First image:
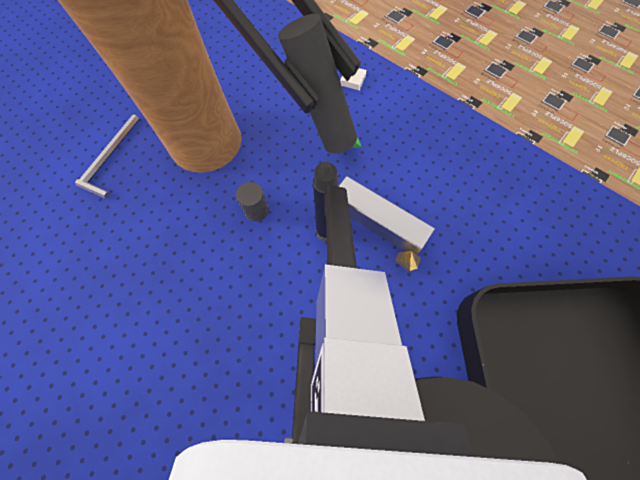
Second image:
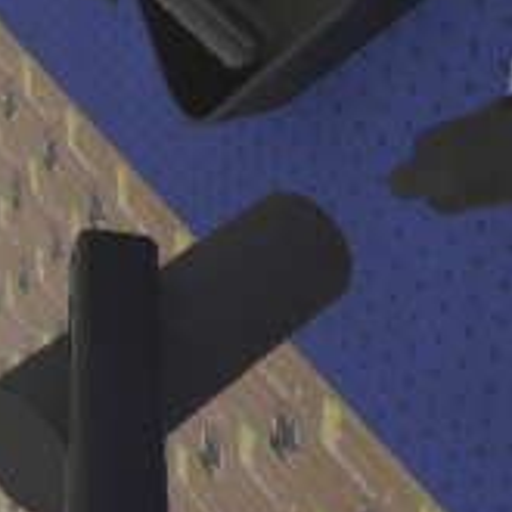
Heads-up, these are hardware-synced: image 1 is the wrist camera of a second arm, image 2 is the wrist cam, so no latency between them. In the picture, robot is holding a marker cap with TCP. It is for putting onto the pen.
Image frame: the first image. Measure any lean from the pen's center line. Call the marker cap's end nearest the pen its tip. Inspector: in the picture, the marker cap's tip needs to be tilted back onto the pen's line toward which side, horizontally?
Left

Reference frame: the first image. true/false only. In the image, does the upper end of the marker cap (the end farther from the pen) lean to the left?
true

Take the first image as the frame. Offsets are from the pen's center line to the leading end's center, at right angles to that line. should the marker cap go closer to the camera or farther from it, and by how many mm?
closer to the camera, 4.4 mm

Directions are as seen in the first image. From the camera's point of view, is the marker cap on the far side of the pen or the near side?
The far side

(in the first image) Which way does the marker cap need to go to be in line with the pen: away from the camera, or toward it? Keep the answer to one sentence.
It needs to go toward the camera.

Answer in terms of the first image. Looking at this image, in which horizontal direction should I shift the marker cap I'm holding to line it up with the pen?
To the left.

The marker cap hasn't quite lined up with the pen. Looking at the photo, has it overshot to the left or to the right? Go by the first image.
It has overshot to the right.

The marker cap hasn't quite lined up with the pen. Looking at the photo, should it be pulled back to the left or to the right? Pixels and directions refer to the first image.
It should be pulled back to the left.

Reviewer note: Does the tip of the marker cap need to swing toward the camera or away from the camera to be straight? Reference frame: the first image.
The tip needs to swing 15° away from the camera.
